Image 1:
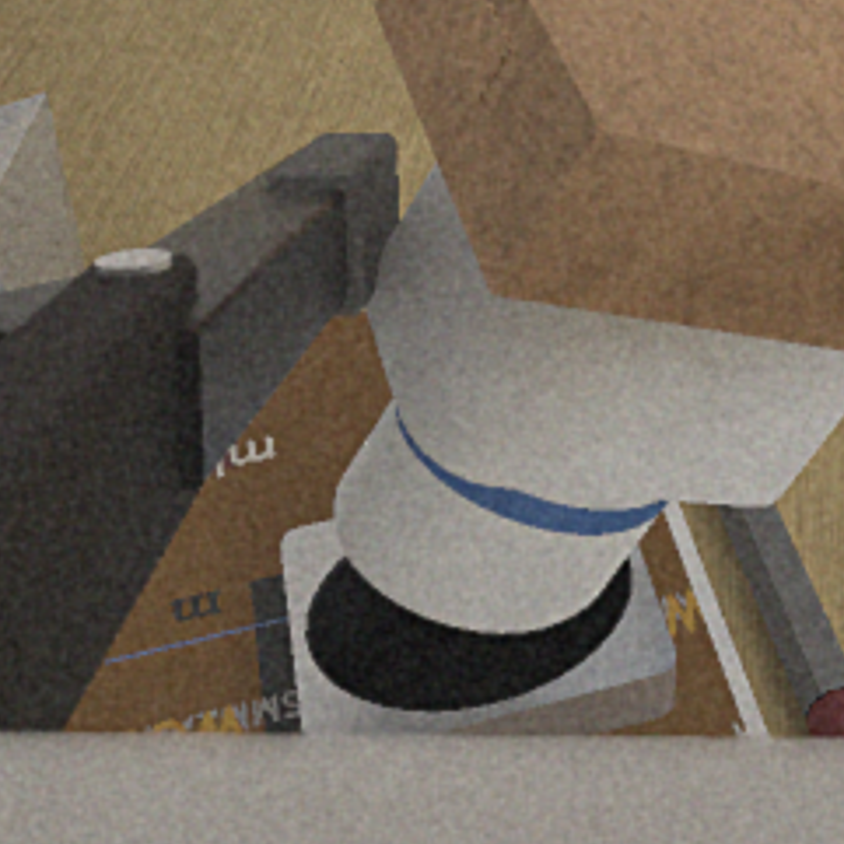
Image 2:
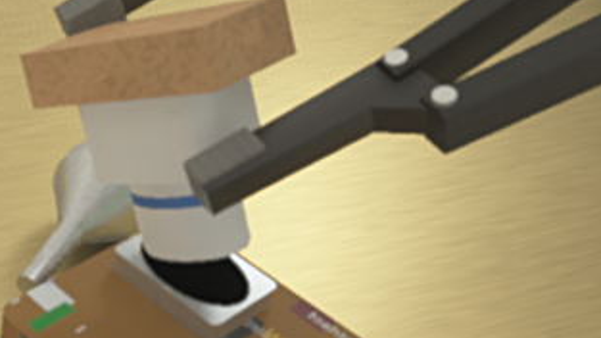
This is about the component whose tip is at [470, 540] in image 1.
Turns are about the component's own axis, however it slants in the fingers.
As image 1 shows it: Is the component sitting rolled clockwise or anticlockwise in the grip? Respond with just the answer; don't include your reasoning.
Anticlockwise
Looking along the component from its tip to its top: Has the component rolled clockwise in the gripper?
Yes
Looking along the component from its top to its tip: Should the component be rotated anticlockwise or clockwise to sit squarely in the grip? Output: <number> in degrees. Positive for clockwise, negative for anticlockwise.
27
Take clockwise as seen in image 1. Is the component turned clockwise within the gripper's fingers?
No
